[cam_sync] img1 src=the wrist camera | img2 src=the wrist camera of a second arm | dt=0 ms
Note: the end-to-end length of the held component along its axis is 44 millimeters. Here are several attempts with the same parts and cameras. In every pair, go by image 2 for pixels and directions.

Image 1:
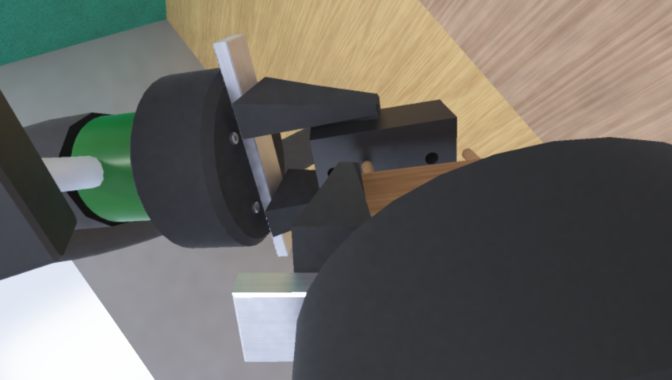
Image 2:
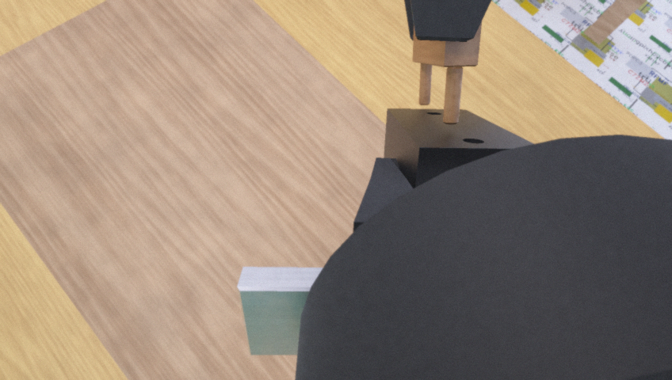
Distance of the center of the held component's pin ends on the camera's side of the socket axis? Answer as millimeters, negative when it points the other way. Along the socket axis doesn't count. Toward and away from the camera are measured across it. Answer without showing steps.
-12.4

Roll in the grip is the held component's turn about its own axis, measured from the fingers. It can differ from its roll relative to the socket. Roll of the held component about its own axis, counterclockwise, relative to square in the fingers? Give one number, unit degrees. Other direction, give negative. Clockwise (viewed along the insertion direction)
8
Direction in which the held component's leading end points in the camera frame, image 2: [0.03, 0.93, 0.36]
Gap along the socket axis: 1.3 mm

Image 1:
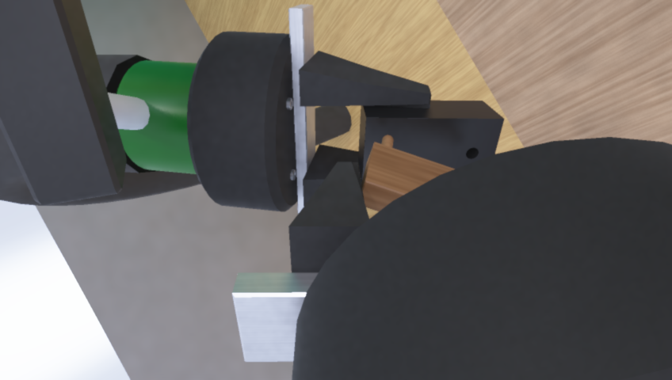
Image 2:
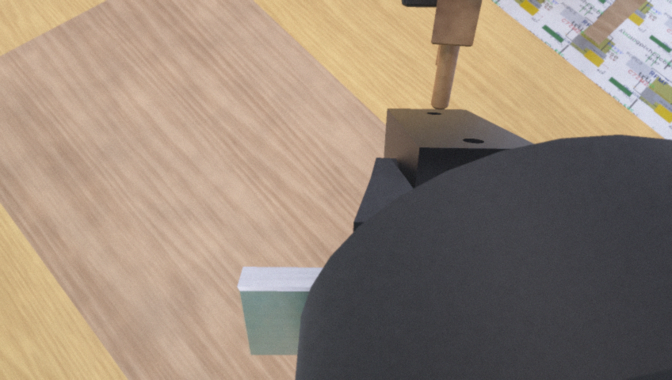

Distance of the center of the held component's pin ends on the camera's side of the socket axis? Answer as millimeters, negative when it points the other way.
1.3

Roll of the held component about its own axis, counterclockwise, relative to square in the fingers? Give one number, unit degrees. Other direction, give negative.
-15
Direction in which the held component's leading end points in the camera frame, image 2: [-0.02, 0.83, 0.56]
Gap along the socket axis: 12.1 mm

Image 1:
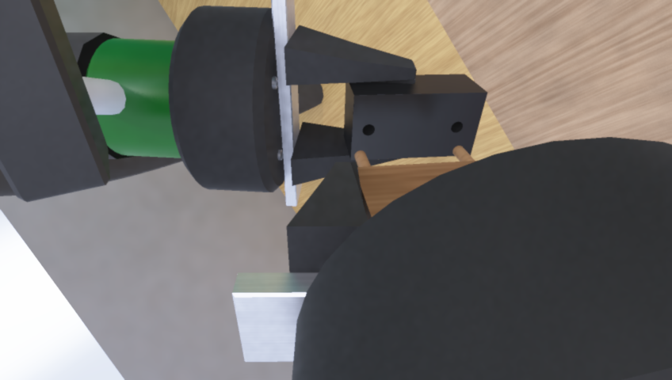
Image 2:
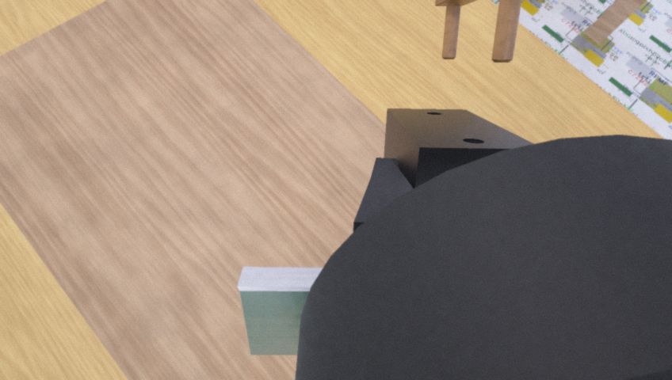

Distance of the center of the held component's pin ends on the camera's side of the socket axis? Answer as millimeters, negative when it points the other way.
6.5

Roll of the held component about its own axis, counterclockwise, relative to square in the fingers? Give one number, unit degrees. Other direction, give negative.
0
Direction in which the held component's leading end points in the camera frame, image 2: [0.01, 0.94, 0.35]
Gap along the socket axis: 19.0 mm

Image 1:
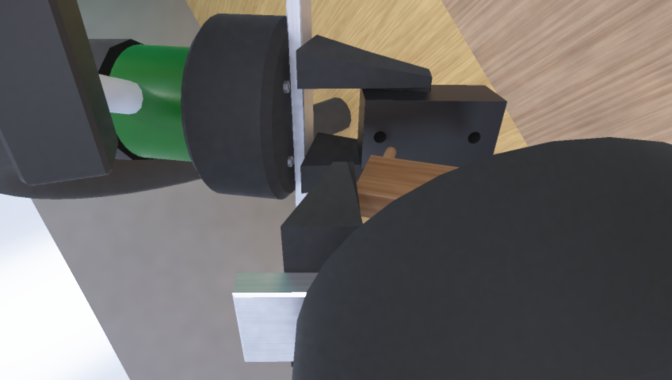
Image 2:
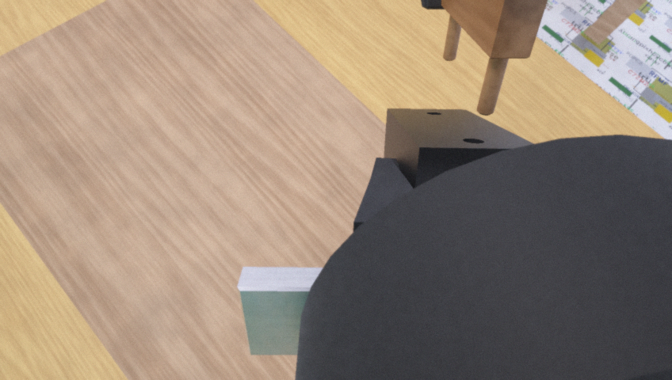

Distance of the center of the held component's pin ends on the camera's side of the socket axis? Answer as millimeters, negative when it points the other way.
-3.9

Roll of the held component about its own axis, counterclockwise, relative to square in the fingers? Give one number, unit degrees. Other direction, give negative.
-1
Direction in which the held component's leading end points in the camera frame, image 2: [0.02, 0.78, 0.63]
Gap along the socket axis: 12.3 mm
